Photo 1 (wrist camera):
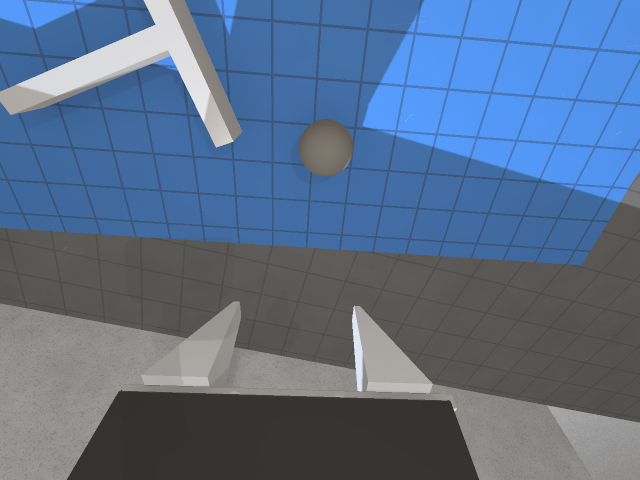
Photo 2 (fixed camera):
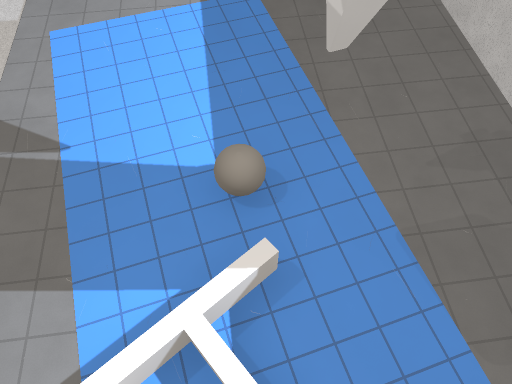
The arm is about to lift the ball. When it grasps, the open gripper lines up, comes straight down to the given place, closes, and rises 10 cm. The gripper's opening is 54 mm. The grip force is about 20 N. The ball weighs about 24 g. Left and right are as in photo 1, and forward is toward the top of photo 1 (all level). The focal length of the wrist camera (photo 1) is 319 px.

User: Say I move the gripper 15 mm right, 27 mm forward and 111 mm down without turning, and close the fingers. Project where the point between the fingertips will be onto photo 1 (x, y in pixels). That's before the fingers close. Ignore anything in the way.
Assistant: [325, 175]

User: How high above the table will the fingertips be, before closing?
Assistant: 45 mm

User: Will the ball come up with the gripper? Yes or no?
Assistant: No
